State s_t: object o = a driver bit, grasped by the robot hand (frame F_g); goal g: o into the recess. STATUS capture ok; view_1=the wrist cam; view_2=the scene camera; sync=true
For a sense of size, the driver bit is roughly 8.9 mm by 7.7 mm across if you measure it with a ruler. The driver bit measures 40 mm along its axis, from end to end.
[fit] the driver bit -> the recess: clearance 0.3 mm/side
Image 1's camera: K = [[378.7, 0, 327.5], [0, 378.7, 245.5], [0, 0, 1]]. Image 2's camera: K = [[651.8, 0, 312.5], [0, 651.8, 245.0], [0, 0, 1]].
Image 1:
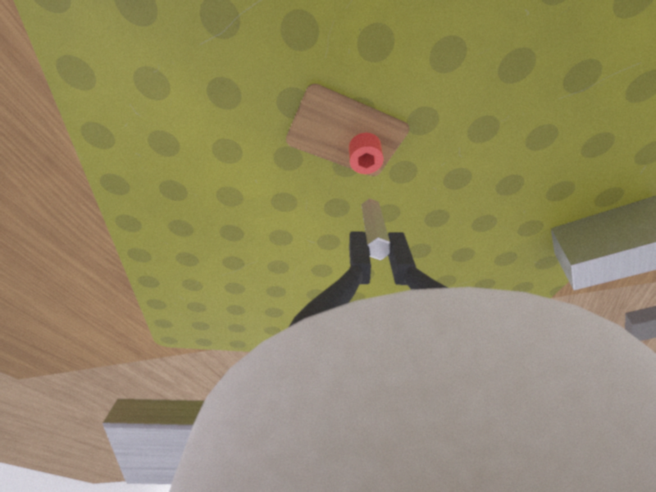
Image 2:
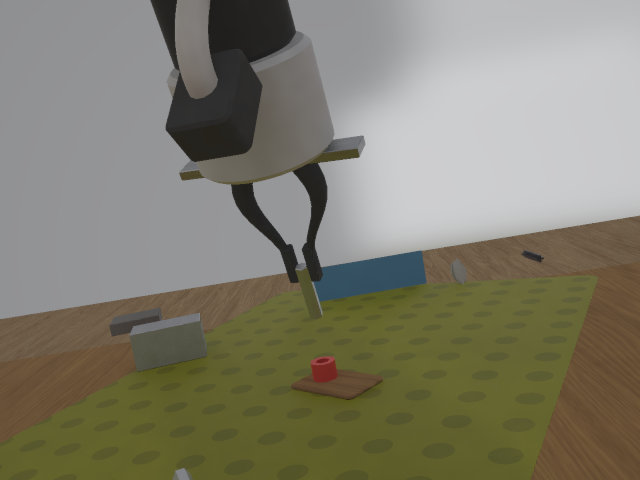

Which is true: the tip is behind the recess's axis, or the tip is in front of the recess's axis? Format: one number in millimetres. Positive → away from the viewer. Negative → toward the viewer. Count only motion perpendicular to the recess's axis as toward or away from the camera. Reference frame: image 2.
3.0
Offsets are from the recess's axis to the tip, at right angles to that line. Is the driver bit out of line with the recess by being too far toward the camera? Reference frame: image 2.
No
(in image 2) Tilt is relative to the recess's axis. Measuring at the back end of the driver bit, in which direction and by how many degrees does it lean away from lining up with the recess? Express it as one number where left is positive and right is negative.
+6°
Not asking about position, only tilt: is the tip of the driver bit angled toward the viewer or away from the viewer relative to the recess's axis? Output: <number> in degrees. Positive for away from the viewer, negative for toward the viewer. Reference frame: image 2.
21
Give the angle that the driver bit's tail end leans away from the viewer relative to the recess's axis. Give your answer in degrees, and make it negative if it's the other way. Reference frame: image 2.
-21
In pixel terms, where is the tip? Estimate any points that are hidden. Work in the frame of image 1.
[370, 207]
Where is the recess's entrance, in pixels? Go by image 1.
[366, 160]
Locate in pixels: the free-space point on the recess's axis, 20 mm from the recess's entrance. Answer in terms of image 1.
[370, 187]
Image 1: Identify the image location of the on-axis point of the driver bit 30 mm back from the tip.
[376, 237]
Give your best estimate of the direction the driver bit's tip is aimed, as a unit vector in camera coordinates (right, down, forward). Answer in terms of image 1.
[0.02, -0.47, 0.88]
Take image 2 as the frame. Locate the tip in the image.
[316, 316]
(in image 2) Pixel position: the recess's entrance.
[322, 360]
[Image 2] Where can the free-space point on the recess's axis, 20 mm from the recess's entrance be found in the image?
[317, 331]
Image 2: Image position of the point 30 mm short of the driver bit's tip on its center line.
[305, 278]
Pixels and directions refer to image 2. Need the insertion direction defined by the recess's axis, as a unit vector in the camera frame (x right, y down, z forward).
[0.17, 0.97, 0.14]
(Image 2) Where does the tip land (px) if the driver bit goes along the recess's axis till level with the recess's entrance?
[324, 358]
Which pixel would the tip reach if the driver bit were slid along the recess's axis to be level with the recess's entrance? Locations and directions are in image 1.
[365, 166]
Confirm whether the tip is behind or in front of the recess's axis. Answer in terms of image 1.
Behind
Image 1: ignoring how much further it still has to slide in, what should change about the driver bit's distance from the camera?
make it closer
